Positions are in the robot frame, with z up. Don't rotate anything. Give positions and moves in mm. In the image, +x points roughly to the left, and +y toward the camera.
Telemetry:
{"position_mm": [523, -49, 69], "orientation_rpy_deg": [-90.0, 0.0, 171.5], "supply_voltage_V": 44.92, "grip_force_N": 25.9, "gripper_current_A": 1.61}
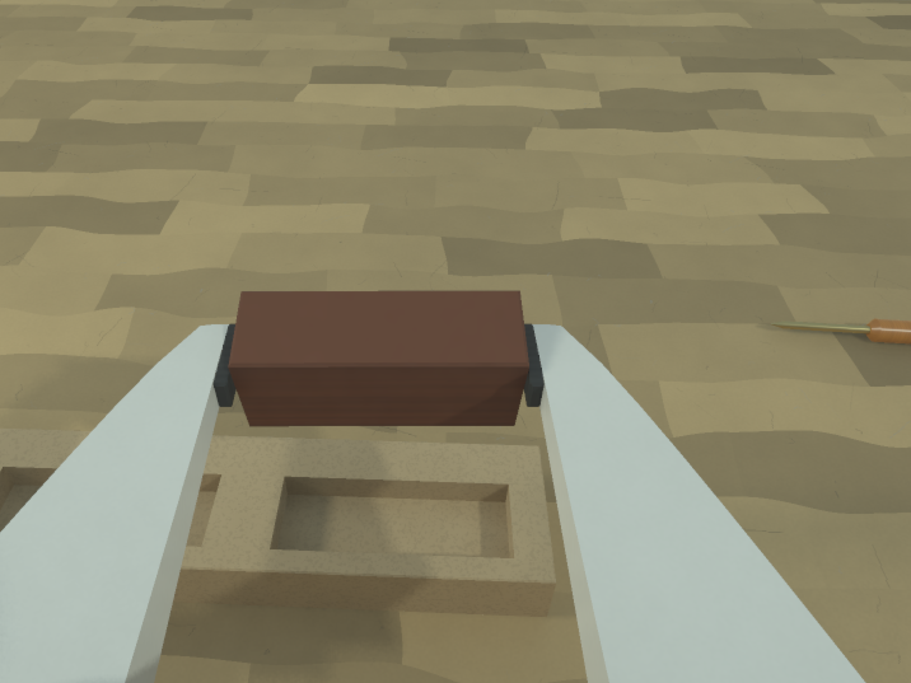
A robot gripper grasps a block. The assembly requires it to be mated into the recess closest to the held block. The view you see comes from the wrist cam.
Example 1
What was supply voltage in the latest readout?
44.92 V
